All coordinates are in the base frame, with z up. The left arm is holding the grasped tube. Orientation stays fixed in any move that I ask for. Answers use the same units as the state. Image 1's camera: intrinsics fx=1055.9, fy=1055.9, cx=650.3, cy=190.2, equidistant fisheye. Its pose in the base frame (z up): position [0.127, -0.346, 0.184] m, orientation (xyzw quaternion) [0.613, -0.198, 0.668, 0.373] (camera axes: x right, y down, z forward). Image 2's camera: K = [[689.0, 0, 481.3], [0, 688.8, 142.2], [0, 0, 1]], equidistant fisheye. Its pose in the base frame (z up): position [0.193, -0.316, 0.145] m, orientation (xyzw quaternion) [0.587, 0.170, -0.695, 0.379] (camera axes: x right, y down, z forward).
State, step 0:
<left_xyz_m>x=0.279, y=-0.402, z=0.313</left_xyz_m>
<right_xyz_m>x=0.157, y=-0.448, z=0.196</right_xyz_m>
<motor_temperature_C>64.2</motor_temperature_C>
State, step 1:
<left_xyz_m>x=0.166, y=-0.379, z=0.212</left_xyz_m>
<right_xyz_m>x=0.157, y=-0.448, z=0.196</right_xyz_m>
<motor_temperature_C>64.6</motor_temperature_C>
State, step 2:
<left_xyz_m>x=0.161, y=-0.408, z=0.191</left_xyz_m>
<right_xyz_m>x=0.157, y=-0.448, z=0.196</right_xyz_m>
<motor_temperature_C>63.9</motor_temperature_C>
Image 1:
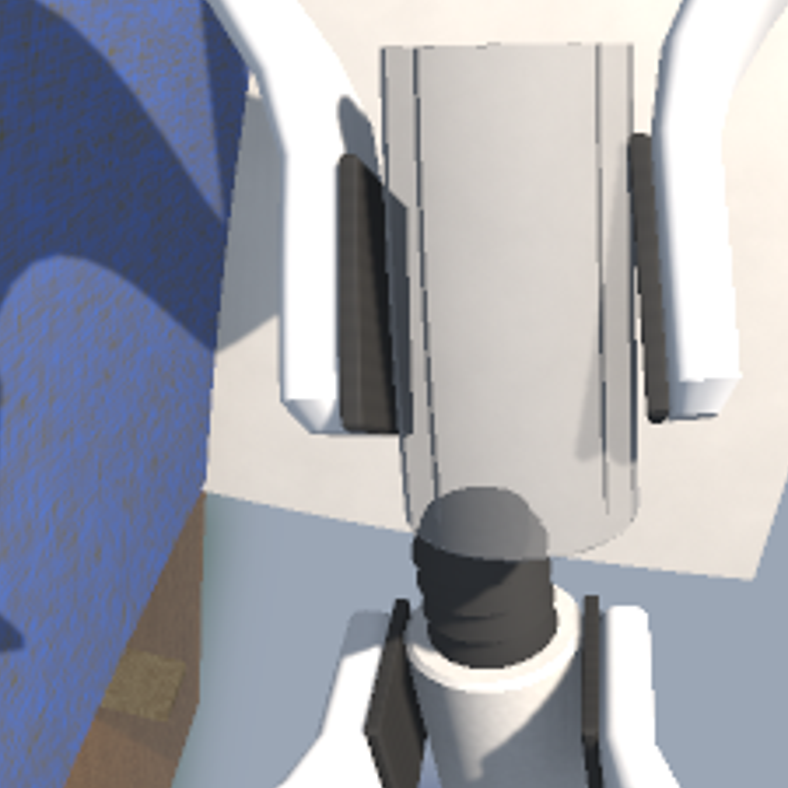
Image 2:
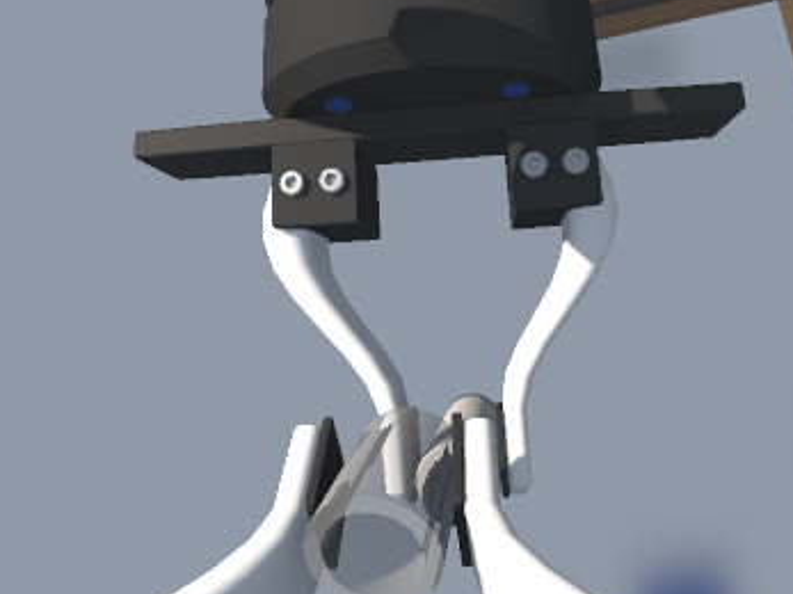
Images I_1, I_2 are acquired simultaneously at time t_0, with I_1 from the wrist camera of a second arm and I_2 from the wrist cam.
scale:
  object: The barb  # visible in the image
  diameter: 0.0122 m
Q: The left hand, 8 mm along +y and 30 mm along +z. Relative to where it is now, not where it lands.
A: x=0.000, y=0.008, z=0.030
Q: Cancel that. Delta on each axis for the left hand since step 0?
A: x=-0.118, y=-0.006, z=-0.122
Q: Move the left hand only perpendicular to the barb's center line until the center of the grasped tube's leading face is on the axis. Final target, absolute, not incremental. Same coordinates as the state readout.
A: x=0.170, y=-0.415, z=0.186
